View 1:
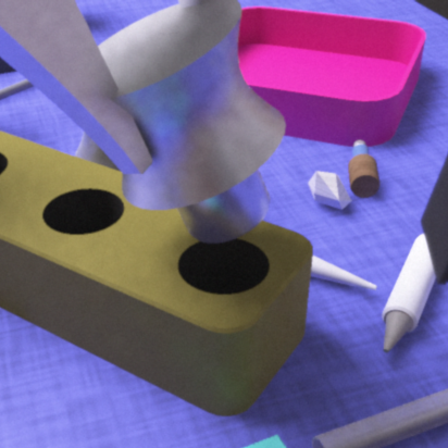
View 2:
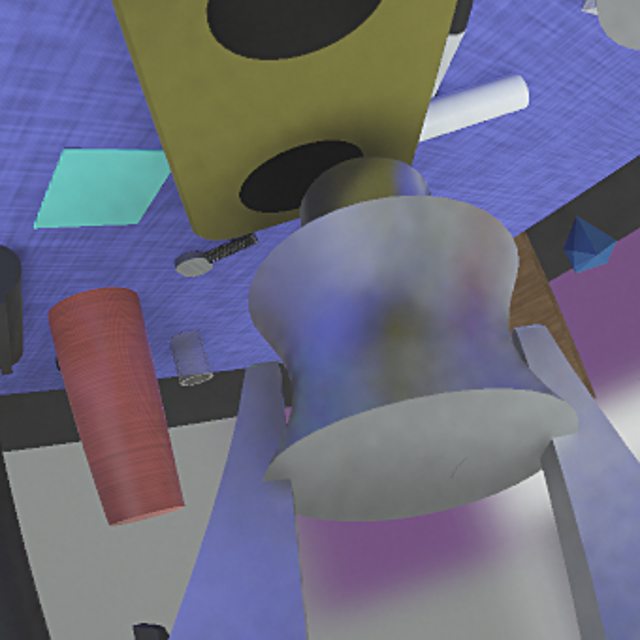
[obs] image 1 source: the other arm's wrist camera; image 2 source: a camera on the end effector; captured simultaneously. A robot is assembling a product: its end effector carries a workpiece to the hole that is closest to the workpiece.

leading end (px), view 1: (229, 215)
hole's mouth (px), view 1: (223, 264)
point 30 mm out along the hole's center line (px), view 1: (223, 192)
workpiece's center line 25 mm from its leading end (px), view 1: (202, 157)
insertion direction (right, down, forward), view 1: [0.04, 0.78, 0.63]
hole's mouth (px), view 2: (302, 178)
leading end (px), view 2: (364, 203)
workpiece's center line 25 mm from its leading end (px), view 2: (384, 287)
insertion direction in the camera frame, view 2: [-0.30, -0.90, 0.33]
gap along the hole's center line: 12.9 mm
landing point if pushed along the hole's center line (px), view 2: (345, 157)
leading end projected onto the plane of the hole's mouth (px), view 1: (229, 244)
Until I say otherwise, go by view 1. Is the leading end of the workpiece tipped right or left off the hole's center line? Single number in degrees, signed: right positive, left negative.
21
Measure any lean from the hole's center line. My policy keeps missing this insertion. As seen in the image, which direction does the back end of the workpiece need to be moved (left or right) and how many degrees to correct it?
Right, 21 degrees
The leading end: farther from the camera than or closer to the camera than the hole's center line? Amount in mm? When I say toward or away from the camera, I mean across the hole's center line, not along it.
11.6 mm farther
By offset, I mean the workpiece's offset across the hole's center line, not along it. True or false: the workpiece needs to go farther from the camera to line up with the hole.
False
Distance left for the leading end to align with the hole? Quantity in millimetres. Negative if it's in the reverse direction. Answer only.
2.1
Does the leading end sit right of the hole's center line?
yes
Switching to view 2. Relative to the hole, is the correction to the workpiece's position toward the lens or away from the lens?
Away from the lens
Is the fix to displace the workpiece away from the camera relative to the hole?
Yes
